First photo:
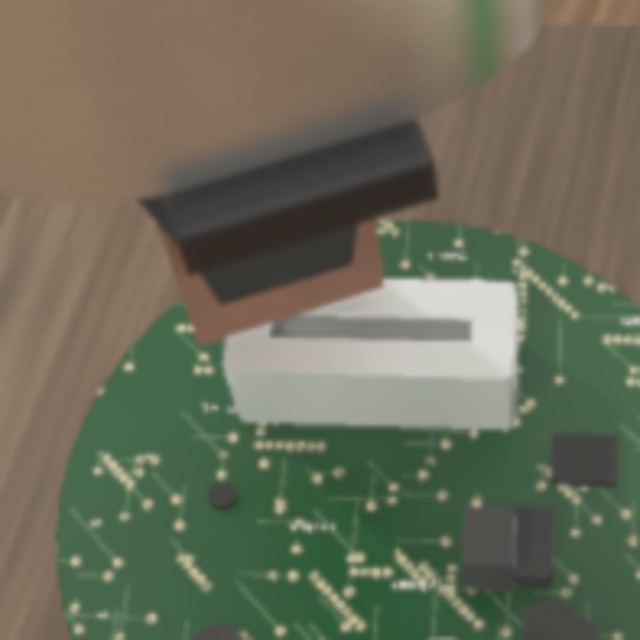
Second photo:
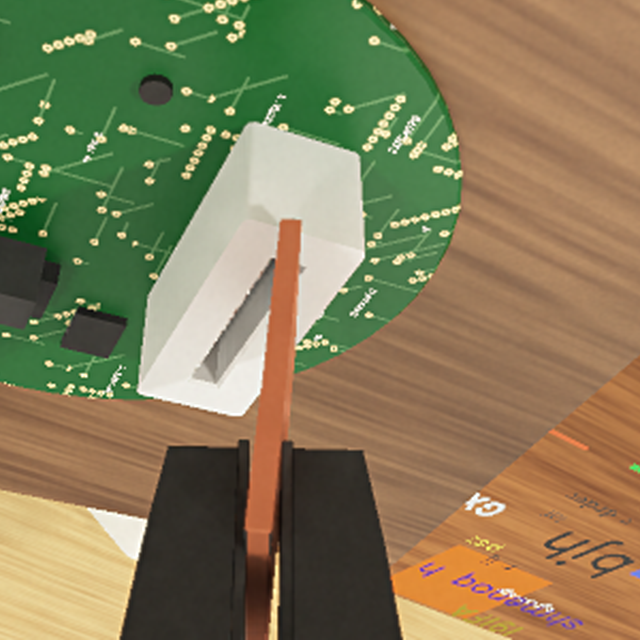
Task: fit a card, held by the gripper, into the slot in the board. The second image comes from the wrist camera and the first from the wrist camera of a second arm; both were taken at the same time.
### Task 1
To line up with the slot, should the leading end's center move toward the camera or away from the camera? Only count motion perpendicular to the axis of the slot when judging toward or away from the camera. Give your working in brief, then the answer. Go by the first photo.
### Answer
The first photo: leading end at (290, 309), slot at (370, 326)
The second photo: leading end at (288, 292), slot at (242, 328)
Let g be the gap along the axis, d the offset away from the first photo's camera, and s the offset to the right in the first photo
s ≈ -9.3 mm
In the first photo it looks 3.7 mm out along the axis: 0.5 g + 0.86 d + 0.03 s = 3.7
In the second photo it looks -3.9 mm out along the axis: 0.82 g + 0.05 d + 0.57 s = -3.9
Solving: g = 1.5 mm, d = 3.8 mm
=> toward
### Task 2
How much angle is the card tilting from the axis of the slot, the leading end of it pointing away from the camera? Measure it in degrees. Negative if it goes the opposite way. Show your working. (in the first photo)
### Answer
If it were straight, the card would be seen about 31° from end-on
It's seen about 26° from end-on
Its rear end leans 31 - 26 = 5° toward the camera, so its leading end points away from the camera
=> 5
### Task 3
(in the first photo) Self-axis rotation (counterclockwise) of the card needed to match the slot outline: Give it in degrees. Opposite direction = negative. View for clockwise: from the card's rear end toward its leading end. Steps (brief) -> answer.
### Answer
Across its leading end, its midline runs from (197, 339) to (382, 280)
Matched to the slot, that would run from (194, 306) to (386, 313)
So it's rolled about 22° counterclockwise
=> -22
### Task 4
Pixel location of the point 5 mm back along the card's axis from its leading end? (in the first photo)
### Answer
(286, 292)
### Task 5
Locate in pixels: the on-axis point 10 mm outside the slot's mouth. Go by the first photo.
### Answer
(363, 285)
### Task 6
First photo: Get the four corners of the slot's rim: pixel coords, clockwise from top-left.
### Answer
(271, 312), (471, 317), (470, 340), (268, 334)
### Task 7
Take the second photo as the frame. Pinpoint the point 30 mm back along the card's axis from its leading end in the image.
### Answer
(259, 572)
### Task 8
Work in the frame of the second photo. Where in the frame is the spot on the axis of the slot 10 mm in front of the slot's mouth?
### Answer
(239, 407)
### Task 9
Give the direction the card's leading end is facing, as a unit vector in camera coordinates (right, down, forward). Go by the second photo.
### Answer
[0.10, -0.70, 0.71]
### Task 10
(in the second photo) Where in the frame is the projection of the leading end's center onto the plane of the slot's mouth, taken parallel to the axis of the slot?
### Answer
(288, 281)
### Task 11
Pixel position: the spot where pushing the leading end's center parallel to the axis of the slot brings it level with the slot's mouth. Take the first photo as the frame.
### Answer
(291, 315)
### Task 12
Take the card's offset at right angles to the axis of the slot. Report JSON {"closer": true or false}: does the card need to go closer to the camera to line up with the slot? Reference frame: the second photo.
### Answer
{"closer": false}
